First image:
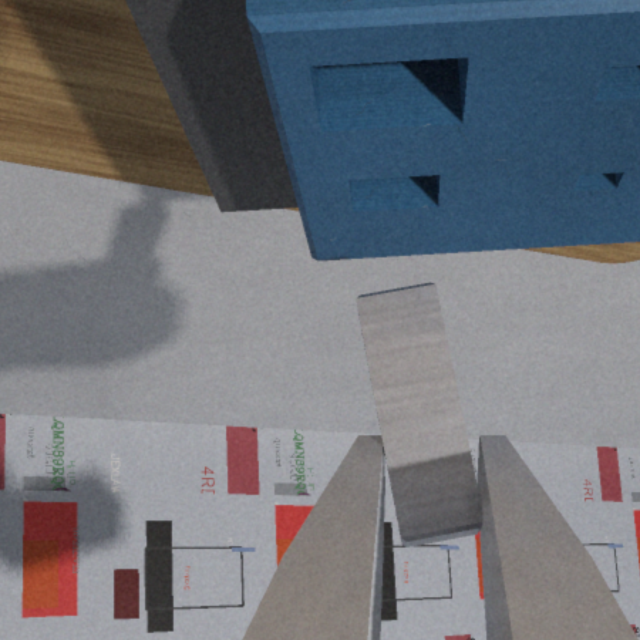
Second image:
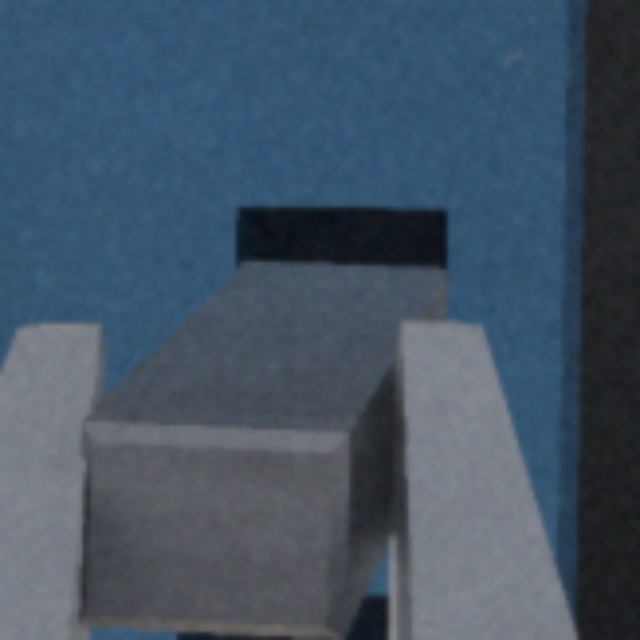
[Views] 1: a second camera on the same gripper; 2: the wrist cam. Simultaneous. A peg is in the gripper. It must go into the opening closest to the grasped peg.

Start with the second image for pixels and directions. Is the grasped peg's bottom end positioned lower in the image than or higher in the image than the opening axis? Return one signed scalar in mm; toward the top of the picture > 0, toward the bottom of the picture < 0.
0.5
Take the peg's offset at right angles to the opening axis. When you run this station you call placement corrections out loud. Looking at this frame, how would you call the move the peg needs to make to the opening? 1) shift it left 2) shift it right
1
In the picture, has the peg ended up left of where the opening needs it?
No
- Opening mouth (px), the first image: [395, 193]
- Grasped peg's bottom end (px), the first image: [395, 297]
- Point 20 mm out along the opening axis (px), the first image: [403, 319]
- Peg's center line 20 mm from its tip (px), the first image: [421, 426]
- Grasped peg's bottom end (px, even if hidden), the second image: [345, 339]
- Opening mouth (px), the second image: [340, 289]
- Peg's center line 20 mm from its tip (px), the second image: [280, 432]
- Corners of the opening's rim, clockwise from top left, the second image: [237, 205], [448, 208], [444, 374], [230, 371]
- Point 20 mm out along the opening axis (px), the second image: [326, 363]
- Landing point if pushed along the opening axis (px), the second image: [355, 281]
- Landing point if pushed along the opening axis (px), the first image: [389, 195]
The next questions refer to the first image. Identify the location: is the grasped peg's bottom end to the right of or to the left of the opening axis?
Left
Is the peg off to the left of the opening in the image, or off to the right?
It's off to the left.
